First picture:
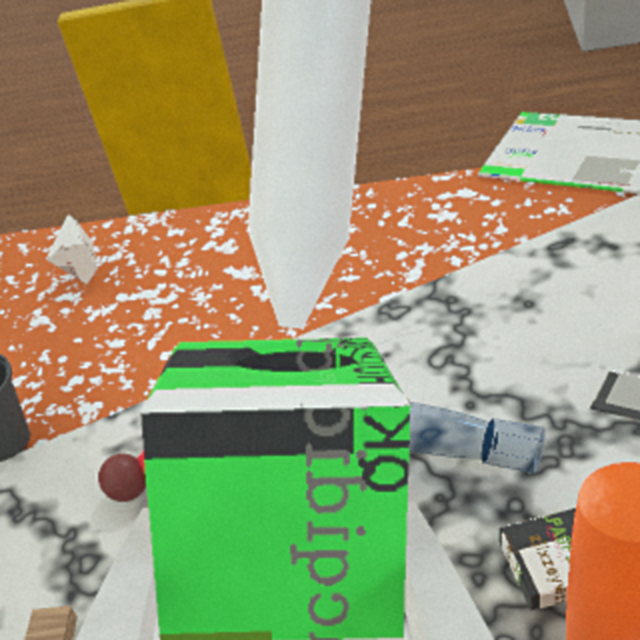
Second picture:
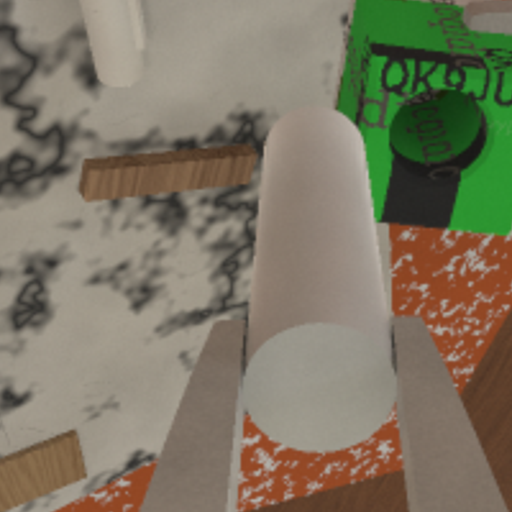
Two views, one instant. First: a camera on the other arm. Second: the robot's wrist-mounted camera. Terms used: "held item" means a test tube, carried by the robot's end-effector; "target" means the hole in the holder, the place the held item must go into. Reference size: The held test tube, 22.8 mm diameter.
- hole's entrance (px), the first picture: (296, 356)
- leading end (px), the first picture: (291, 326)
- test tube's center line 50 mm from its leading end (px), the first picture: (309, 94)
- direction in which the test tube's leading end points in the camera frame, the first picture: [-0.07, 0.95, 0.29]
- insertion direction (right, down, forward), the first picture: [0.02, 0.94, 0.35]
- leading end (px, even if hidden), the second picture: (313, 123)
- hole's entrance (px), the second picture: (439, 137)
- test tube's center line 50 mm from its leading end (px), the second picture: (315, 208)
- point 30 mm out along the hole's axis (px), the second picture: (458, 197)
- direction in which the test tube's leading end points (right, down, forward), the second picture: [-0.04, -0.49, 0.87]
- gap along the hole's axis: 0.5 mm
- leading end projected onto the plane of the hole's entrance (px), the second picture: (313, 123)
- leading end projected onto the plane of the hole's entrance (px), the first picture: (291, 328)

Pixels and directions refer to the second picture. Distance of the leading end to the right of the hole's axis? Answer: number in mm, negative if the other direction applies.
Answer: -29.0

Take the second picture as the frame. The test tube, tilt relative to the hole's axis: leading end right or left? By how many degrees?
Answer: right, 1 deg

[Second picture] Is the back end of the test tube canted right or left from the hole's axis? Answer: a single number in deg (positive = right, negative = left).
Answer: -1

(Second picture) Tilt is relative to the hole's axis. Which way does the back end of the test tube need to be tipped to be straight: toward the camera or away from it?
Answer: The back end needs to be tipped away from the camera.

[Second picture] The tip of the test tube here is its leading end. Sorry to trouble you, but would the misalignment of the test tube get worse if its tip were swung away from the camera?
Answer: Yes

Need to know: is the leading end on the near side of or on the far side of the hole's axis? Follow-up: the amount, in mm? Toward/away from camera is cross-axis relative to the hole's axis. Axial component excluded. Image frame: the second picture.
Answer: near side, 11.3 mm
